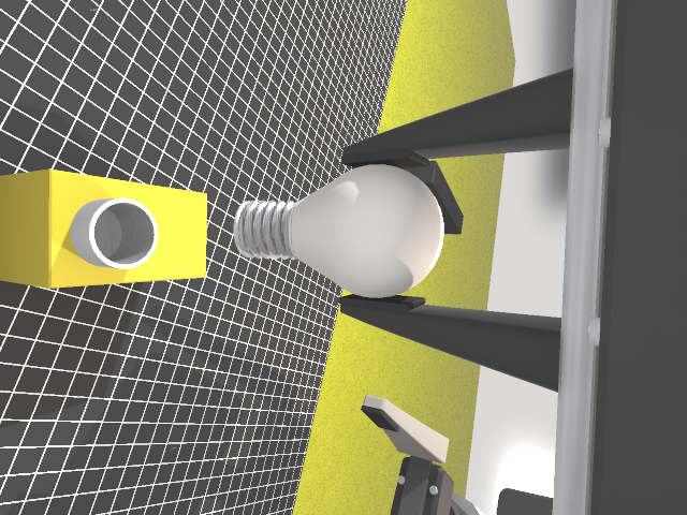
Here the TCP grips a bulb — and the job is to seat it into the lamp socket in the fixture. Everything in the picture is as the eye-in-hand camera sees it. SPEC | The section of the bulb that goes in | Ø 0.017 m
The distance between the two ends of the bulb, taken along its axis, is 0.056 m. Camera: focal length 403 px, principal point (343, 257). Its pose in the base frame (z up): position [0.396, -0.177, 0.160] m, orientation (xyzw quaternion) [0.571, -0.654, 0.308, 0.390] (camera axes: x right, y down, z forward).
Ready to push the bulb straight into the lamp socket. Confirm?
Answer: Not yet. Tilt the bulb's tail end 17° toward the viewer, pivoting on its leading end. Move the bulb 2 mm toward the bottom of the picture and 18 mm toward the viewer. Then guide it straight in.

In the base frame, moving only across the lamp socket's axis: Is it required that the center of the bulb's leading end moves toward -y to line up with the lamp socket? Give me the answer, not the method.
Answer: No

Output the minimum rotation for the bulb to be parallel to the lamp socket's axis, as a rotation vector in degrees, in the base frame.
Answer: [-17, 2, 0]

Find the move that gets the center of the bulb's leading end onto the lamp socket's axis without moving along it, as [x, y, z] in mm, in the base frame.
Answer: [0.3, 18.3, 0.0]

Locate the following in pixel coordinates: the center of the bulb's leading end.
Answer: (246, 229)

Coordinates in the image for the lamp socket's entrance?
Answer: (126, 233)

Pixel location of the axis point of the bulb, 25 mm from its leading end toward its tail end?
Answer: (329, 230)

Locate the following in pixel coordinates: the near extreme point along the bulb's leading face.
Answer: (233, 228)

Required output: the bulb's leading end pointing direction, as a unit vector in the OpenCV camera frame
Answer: [-0.97, -0.03, 0.23]

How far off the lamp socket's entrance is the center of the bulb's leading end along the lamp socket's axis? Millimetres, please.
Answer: 29 mm

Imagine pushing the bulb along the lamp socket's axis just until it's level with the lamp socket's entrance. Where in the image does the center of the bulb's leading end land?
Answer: (180, 228)

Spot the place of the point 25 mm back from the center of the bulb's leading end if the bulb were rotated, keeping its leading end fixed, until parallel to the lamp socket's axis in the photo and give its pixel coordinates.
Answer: (317, 230)

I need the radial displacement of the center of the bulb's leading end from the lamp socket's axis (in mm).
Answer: 18
